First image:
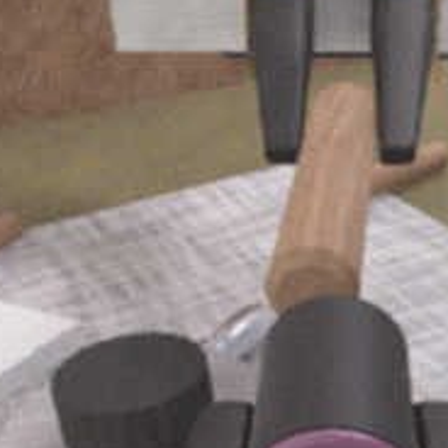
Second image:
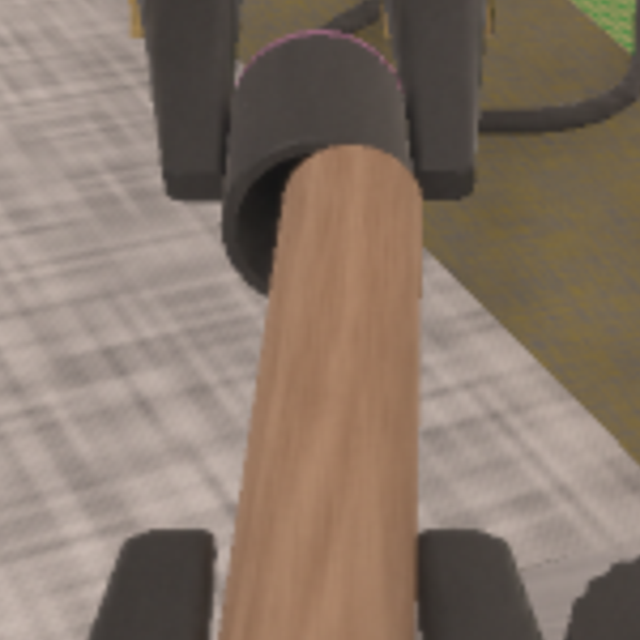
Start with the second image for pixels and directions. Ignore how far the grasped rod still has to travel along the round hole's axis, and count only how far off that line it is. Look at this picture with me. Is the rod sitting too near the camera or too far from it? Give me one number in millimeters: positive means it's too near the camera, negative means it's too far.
+6 mm
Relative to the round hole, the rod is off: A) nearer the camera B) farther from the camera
A
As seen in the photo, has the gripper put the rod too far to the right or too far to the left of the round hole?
It has put it too far to the right.
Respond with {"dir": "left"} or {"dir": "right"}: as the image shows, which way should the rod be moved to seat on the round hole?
{"dir": "left"}
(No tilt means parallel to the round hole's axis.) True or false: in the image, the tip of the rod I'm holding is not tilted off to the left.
True
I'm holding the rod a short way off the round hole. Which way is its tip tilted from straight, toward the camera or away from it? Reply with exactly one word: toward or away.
toward
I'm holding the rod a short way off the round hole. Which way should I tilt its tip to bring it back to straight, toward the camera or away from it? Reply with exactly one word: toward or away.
away
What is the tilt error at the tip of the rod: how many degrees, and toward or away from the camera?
2° toward the camera
